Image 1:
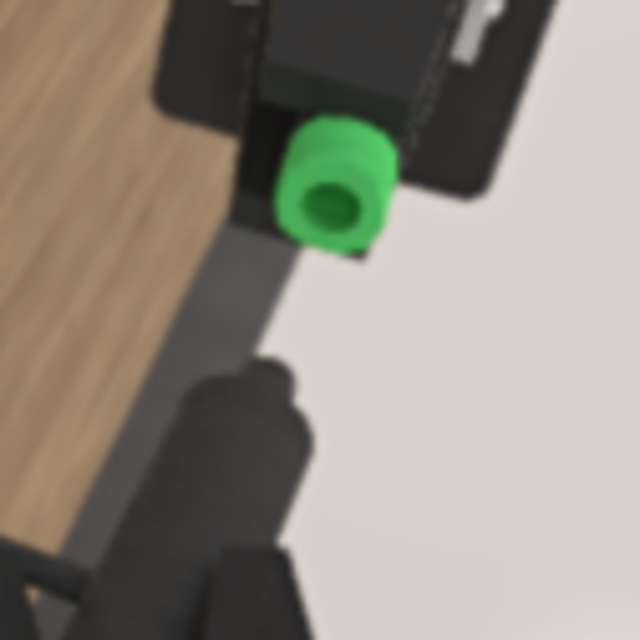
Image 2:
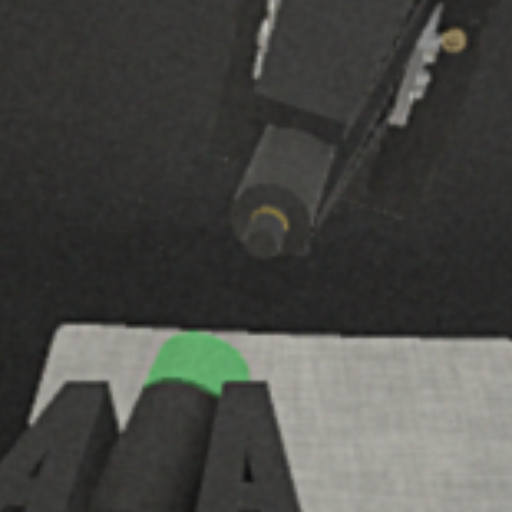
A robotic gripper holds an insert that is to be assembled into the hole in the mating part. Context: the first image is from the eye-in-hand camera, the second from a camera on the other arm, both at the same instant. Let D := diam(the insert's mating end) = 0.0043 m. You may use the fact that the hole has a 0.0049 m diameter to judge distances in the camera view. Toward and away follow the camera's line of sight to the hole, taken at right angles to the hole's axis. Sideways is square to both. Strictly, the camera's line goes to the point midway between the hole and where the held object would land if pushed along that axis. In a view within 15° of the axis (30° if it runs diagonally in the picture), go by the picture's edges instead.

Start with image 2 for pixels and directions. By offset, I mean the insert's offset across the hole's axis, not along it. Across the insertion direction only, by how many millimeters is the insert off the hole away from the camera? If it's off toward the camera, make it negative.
+1.2 mm
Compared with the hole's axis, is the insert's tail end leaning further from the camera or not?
Yes
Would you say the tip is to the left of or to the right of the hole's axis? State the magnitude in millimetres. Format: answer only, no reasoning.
Right, 0.6 mm
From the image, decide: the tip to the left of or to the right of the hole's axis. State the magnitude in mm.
Right, 0.6 mm
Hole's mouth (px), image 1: [331, 208]
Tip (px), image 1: [270, 375]
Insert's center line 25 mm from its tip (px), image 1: [154, 633]
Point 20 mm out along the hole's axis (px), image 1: [295, 359]
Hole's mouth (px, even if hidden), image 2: [204, 366]
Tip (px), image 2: [260, 244]
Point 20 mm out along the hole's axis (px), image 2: [253, 247]
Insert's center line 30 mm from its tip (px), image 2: [301, 138]
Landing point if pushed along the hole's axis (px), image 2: [207, 376]
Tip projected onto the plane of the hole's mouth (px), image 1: [315, 202]
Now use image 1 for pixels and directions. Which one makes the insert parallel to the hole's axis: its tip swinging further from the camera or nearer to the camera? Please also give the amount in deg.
Further, 3°
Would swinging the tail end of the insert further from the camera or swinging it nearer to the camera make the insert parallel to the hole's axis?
Nearer
